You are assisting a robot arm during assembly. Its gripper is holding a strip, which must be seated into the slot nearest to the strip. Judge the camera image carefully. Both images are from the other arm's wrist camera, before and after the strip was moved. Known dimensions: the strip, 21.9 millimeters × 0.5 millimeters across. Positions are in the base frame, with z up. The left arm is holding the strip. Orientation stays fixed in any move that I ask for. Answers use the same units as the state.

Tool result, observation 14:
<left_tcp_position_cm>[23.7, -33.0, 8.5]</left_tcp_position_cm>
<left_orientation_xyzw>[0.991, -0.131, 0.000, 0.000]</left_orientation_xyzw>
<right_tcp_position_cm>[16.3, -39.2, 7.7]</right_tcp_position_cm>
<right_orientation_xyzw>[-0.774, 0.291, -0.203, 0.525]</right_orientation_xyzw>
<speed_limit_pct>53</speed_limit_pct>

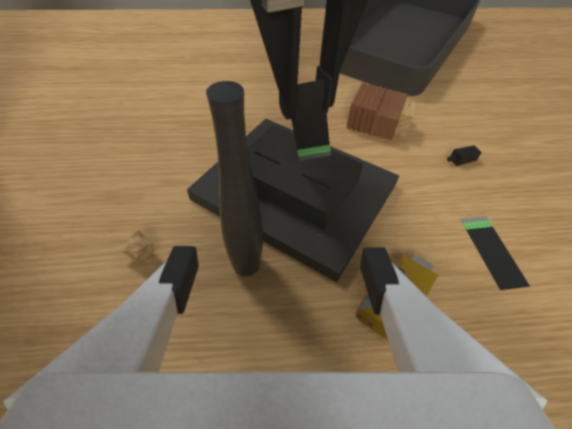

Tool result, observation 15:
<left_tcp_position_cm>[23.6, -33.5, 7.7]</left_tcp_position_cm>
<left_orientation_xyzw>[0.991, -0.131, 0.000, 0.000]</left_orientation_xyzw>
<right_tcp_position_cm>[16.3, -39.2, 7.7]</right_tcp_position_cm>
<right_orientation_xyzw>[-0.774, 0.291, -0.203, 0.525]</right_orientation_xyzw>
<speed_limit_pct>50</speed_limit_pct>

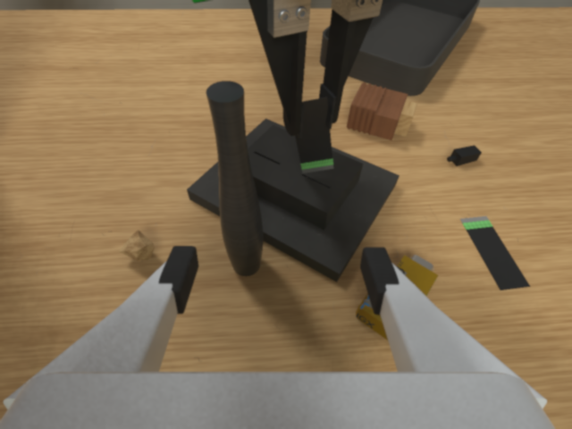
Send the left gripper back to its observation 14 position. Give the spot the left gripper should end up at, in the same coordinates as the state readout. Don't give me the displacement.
[23.7, -33.0, 8.5]
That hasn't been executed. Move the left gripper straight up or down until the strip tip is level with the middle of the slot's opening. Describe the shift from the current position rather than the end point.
[0.0, 0.0, -0.5]
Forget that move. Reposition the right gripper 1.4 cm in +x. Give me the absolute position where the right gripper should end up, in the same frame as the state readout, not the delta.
[17.7, -39.2, 7.7]
